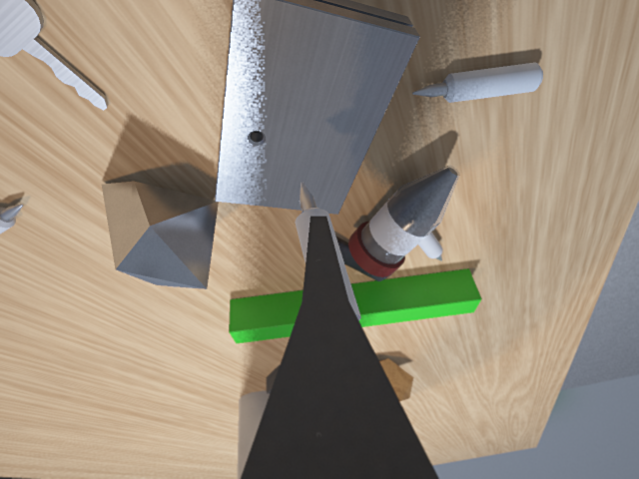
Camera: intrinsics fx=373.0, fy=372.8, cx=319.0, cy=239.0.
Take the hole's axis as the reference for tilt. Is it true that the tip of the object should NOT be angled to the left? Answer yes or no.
yes

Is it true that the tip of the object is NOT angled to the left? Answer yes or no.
no

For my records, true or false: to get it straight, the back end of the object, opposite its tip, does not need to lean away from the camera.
True

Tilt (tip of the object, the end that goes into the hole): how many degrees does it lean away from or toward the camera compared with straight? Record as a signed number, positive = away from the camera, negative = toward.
-7°

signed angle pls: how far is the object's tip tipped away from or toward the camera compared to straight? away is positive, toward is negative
-7°

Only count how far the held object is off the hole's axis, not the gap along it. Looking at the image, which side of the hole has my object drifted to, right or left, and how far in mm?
Right, 15.2 mm

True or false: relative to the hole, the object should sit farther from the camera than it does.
True

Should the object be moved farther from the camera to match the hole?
Yes

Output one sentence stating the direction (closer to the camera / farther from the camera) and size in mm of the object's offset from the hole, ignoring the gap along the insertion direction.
The object is 5.3 mm closer to the camera.
